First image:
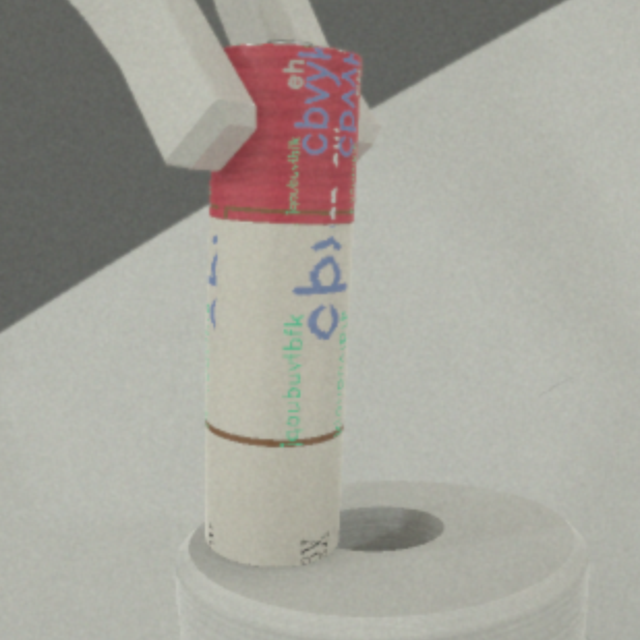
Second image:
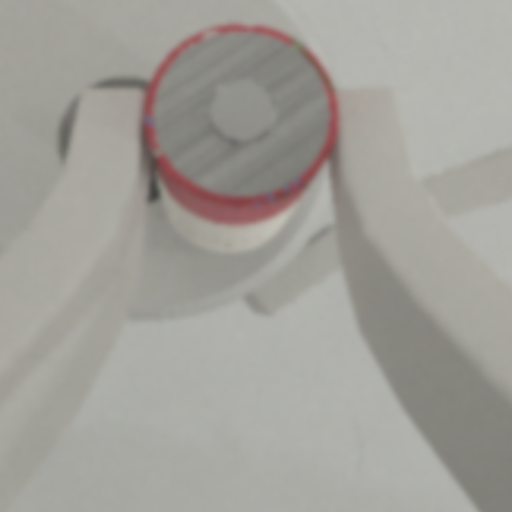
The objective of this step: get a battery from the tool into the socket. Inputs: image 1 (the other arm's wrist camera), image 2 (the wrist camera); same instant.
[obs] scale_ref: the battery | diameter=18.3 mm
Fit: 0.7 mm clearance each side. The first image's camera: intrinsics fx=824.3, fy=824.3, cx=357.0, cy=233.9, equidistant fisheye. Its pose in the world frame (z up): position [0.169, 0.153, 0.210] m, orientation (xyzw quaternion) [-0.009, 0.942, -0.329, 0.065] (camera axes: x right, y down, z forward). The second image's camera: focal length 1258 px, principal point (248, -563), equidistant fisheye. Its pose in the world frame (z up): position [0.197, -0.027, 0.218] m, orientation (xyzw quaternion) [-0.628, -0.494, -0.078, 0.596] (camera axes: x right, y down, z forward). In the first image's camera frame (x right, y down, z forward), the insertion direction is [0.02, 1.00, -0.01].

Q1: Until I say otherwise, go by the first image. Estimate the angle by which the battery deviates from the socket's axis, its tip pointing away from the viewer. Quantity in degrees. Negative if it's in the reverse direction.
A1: +5
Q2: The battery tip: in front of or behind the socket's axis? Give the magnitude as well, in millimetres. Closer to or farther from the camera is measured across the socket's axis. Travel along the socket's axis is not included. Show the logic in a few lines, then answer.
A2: Tip at (271, 538), socket at (377, 527)
Gap along the axis ≈ 1.1 mm
Pushed straight in, it lands at (272, 546)
Its miss has a component of 15.7 px toward the viewer
Scale that way ≈ 2.41 px/mm
Offset = 15.7 / 2.41 = 6.5 mm
Answer: in front, 6.5 mm
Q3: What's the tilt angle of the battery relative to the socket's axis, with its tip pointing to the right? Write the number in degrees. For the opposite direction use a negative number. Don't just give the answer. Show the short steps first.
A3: Tip at (271, 538)
50 mm back along its center line: (283, 171)
If it were straight, that would be at (259, 172)
The difference has a component of 26.3 px to the right
At about 7.73 px/mm, that's 26.3 / 7.73 = 3.4 mm
Its back end leans asin(3.4 / 50) = 4° that way, so its tip points to the left
Answer: -4
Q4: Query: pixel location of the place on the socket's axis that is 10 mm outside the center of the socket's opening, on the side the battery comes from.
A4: (375, 462)
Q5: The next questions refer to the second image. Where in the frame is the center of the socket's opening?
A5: (125, 141)
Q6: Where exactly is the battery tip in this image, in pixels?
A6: (227, 191)
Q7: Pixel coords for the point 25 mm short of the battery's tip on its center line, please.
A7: (232, 168)
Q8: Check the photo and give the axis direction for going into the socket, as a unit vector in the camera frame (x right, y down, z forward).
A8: [-0.01, 0.57, 0.82]
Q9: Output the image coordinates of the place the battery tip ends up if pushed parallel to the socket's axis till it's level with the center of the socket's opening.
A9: (228, 191)
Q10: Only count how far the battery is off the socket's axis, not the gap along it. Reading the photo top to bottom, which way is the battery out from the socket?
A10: Toward the bottom
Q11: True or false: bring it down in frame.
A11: False
